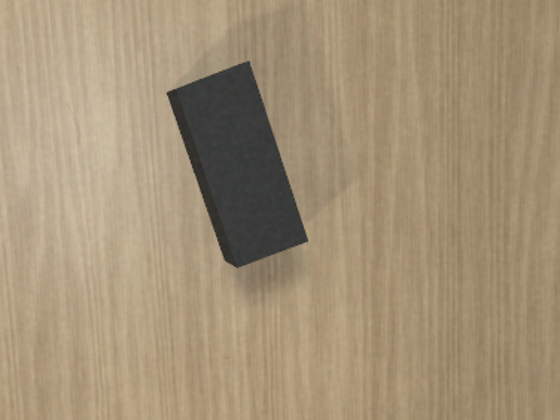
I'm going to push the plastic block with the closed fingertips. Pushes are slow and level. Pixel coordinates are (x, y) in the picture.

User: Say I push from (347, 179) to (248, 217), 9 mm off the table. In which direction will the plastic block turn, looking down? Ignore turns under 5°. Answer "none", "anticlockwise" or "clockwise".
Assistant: clockwise
